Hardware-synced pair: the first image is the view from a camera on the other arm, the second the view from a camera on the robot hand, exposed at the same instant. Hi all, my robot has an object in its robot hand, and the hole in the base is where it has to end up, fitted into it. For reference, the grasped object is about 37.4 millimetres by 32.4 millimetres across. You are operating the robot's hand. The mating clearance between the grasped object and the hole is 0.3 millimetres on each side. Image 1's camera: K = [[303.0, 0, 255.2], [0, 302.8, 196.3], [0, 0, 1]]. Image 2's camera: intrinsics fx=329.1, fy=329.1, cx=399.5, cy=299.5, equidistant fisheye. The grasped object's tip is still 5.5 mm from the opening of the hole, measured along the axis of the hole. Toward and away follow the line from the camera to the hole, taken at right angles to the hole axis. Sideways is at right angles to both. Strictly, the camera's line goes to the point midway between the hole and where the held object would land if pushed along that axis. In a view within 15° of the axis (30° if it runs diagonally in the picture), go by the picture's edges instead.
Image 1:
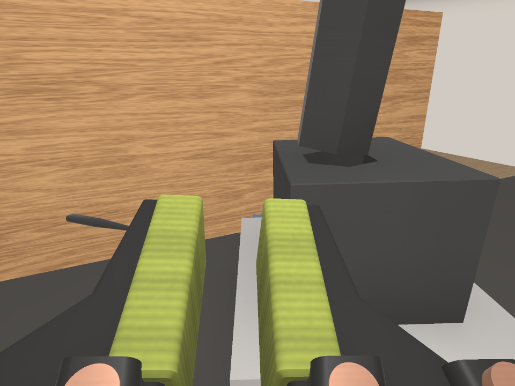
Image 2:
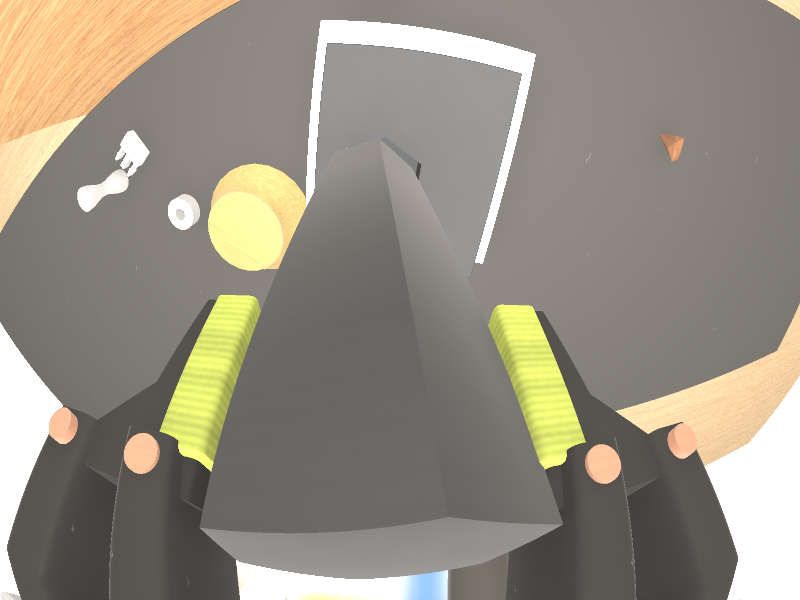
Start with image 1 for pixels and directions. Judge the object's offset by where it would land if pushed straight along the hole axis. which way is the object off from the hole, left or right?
left

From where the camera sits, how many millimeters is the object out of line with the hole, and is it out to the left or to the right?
4.0 mm, to the left

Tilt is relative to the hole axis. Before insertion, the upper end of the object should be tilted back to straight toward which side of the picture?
Left

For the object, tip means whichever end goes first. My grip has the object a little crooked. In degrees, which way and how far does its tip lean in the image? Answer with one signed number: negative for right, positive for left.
8°

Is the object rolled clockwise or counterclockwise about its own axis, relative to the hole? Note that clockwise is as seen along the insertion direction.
clockwise

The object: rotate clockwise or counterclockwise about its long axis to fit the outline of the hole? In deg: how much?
6° counterclockwise
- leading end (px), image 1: [330, 146]
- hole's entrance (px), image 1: [338, 157]
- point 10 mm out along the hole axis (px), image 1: [339, 137]
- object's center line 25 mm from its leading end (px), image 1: [340, 94]
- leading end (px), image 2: [368, 181]
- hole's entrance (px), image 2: [379, 179]
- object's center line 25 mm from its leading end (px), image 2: [368, 200]
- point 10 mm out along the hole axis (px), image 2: [376, 185]
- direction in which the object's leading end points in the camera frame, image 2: [-0.09, -0.59, 0.80]
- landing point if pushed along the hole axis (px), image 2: [370, 177]
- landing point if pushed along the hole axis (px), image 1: [329, 157]
